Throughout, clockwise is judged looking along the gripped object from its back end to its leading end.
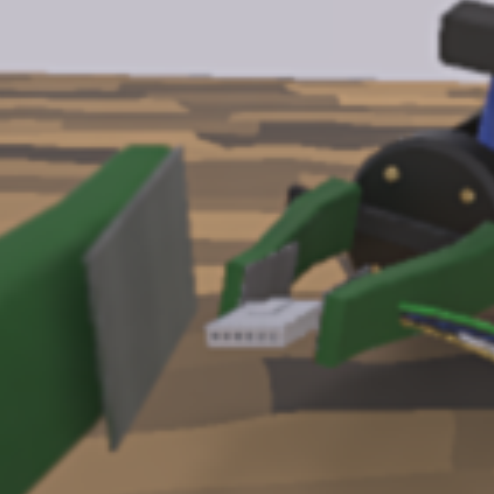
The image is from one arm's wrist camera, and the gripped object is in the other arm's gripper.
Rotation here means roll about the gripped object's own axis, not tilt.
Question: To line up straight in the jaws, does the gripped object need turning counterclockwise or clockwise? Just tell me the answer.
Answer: Counterclockwise
